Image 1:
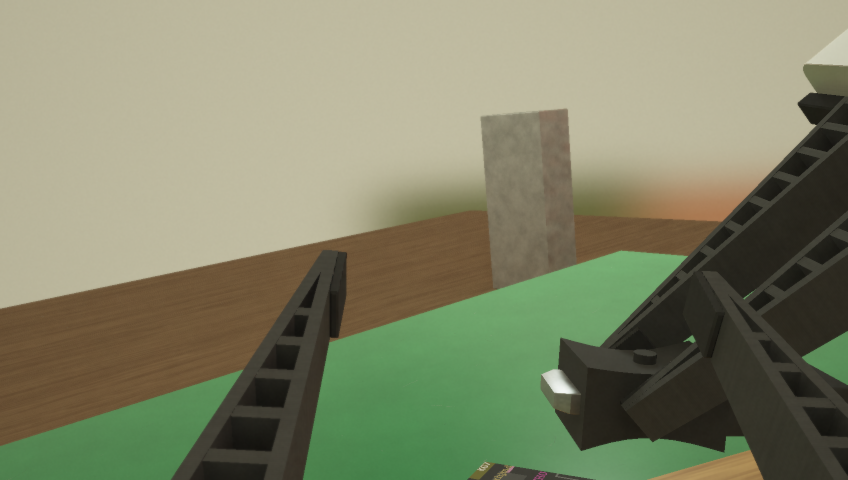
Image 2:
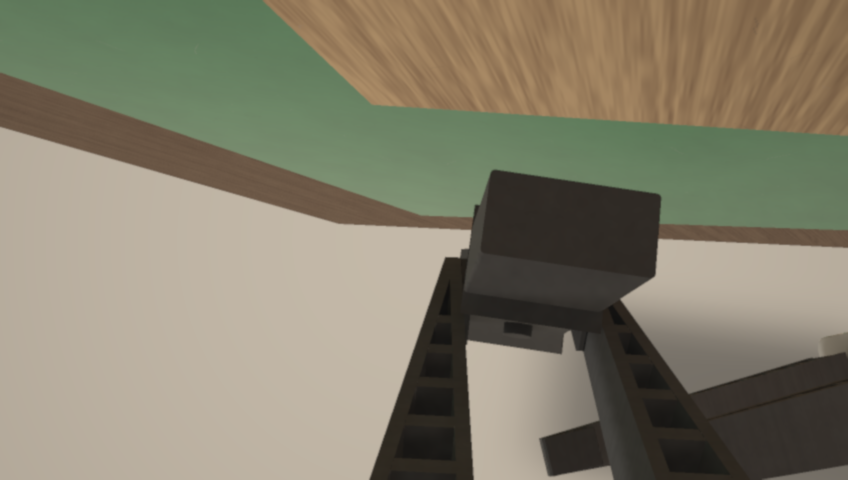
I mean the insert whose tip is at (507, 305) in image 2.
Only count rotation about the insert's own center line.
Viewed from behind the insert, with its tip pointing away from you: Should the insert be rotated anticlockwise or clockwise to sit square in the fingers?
Anticlockwise
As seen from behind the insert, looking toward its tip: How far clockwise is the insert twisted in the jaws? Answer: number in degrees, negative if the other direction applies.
5.4
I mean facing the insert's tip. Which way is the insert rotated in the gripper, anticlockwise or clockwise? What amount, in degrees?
Anticlockwise, 5.4 degrees
